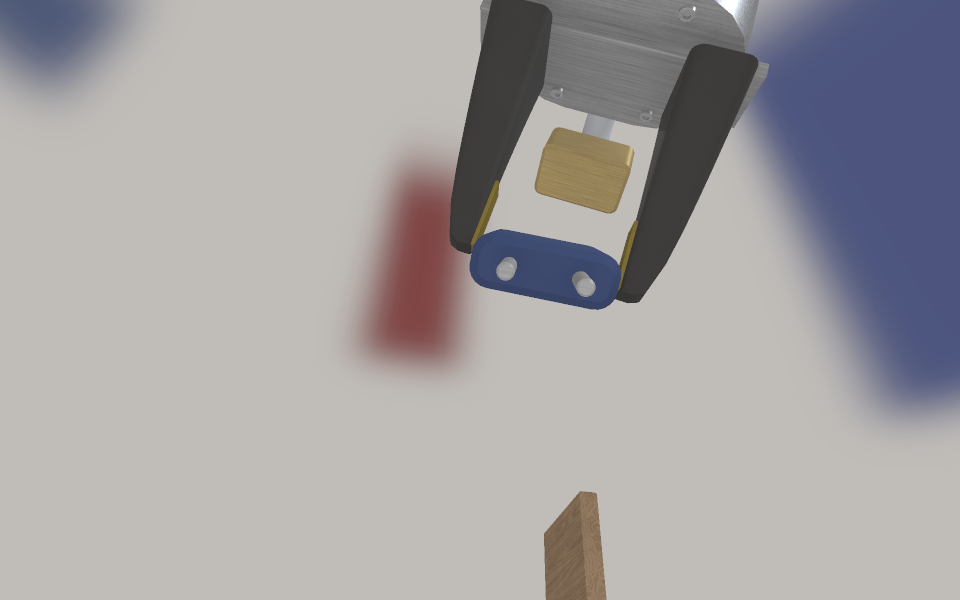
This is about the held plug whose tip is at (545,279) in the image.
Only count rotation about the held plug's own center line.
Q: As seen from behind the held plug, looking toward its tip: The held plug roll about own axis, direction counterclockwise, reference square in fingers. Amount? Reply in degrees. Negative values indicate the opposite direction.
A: -5
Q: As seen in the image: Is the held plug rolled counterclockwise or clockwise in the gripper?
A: Counterclockwise
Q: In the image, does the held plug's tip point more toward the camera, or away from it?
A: Toward
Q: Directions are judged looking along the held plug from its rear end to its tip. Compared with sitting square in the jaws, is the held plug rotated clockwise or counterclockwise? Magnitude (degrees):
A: 5° clockwise
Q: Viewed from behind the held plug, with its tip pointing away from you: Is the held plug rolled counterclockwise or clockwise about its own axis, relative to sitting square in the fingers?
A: Clockwise
